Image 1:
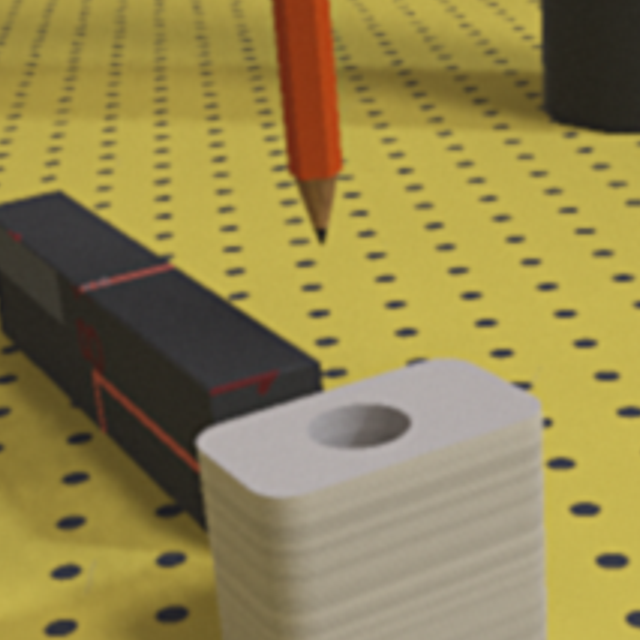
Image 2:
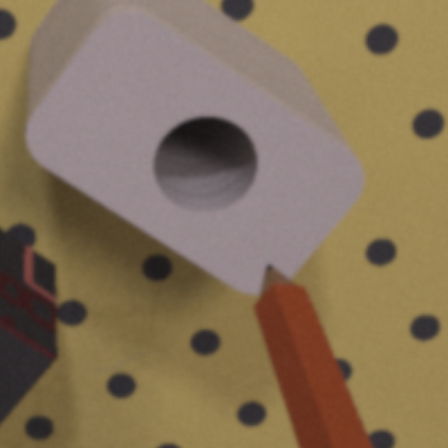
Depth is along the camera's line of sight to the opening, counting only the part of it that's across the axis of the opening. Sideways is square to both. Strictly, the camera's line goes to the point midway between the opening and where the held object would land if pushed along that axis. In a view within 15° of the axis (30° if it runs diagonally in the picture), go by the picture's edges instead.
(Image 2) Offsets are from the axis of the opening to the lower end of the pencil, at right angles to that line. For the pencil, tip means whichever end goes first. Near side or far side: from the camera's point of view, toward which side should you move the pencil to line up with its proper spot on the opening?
Near side

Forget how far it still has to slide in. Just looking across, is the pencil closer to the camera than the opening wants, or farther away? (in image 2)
farther away

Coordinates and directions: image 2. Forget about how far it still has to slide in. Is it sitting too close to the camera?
No

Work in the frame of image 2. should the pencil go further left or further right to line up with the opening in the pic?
further left
